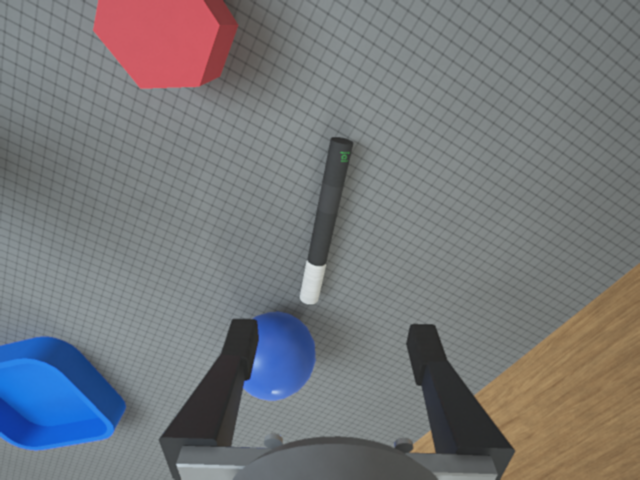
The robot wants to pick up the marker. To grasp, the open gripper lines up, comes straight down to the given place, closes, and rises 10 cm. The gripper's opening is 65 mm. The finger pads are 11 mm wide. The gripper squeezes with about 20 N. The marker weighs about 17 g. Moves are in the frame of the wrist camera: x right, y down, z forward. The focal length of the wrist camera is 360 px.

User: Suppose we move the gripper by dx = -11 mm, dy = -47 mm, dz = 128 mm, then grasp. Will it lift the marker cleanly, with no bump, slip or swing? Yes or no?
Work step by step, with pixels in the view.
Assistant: Open fingertips: (272, 230) and (354, 232)
Their height above the table: 4 mm
Way in: clear.
The fingers overlap it by 12 mm from their tips.
Width at the pads: 17 mm
Once gripped, the pads press on it about 5° from head-on.
Weight: about 17 g
Center of mass: (323, 229), 4 mm horizontally from the middle of where it's gripped
The pads can hold that.
Answer: Yes

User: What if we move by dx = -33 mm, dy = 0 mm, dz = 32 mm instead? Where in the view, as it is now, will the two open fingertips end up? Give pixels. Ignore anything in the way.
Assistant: (206, 315) and (330, 319)

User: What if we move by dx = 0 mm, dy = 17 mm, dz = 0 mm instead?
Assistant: (258, 368) and (407, 372)

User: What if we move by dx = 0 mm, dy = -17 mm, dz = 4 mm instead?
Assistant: (259, 288) and (405, 293)

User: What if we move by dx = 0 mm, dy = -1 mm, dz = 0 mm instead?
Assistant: (258, 328) and (407, 332)
